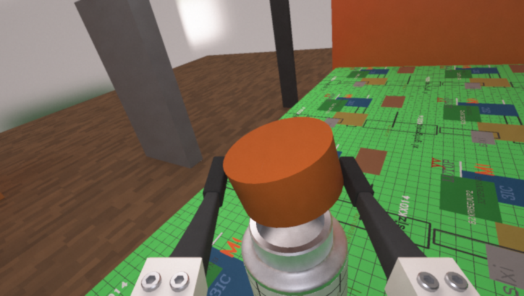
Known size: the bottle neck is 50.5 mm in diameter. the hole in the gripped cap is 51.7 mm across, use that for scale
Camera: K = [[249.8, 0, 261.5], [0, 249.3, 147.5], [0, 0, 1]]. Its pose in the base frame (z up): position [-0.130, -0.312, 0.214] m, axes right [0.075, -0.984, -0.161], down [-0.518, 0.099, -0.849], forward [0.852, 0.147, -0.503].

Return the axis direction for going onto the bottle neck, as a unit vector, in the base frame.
[0.00, 0.00, -1.00]
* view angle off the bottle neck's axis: 43 degrees

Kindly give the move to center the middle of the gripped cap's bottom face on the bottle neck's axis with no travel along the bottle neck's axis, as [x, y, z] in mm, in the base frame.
[0.4, 3.4, 0.0]
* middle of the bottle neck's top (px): (289, 218)
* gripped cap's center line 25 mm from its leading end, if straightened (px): (285, 148)

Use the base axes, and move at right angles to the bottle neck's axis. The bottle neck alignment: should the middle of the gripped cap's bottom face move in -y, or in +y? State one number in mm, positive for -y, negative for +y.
-3
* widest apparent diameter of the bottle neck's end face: 81 px
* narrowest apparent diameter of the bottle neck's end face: 61 px
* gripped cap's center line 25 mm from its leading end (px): (277, 150)
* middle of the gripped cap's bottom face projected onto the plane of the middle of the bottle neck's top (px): (295, 218)
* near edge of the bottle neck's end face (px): (293, 252)
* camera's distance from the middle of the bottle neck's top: 15.8 cm

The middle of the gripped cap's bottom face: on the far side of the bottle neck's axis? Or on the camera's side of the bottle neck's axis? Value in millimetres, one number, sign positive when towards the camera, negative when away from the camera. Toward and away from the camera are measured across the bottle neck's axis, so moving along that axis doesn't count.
1

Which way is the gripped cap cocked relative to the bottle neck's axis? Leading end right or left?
right

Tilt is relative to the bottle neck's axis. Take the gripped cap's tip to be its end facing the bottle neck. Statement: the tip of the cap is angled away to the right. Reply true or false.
true
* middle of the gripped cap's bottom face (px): (290, 186)
